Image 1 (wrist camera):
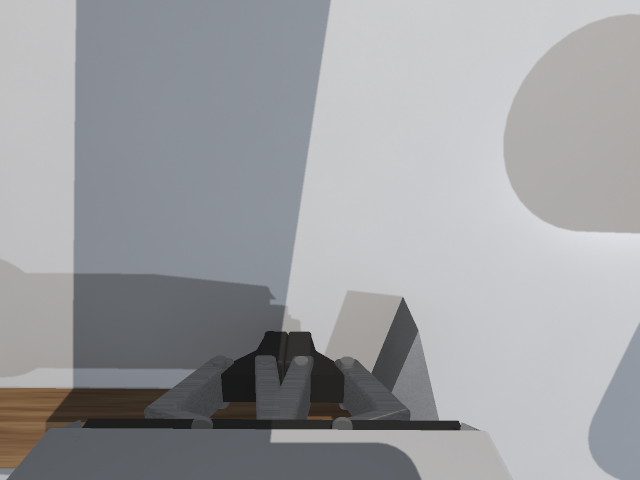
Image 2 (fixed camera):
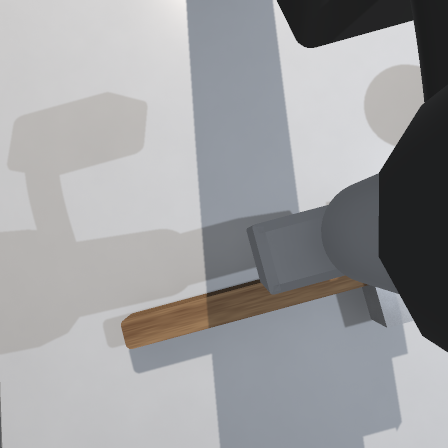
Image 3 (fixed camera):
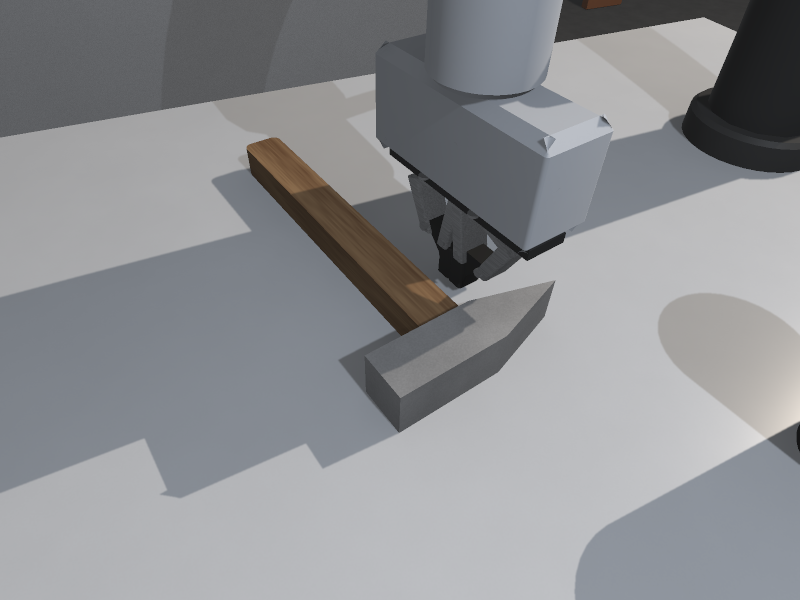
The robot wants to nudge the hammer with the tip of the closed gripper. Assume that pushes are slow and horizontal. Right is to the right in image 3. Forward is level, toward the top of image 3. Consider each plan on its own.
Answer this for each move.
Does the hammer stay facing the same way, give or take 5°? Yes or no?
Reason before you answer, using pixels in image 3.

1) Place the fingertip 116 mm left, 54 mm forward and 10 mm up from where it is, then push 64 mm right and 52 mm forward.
Center of mass: (439, 335)
Path: (248, 193) to (365, 148)
Looking along the push, its line passes 144 mm left of the center of mass.
Pushing on the left turns it clockwise.
Answer: No

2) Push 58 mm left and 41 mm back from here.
Center of mass: (439, 335)
Path: (458, 274) to (339, 333)
Looking along the push, its line passes 32 mm right of the center of mass.
Pushing on the right turns it counterclockwise.
Answer: No

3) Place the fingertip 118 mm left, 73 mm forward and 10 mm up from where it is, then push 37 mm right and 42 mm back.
Center of mass: (439, 335)
Path: (249, 174) to (303, 219)
The line of the push goes through the center of mass.
That leaves almost no lever to turn it.
Answer: Yes

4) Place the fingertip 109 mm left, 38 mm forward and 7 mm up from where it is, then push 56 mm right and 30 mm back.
Center of mass: (439, 335)
Path: (254, 214) to (353, 251)
Looking along the push, its line passes 29 mm left of the center of mass.
Pushing on the left turns it clockwise.
Answer: No

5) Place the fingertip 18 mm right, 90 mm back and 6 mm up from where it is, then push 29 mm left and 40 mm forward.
Center of mass: (439, 335)
Path: (521, 421) to (442, 341)
The line of the push goes through the center of mass.
That leaves almost no lever to turn it.
Answer: Yes
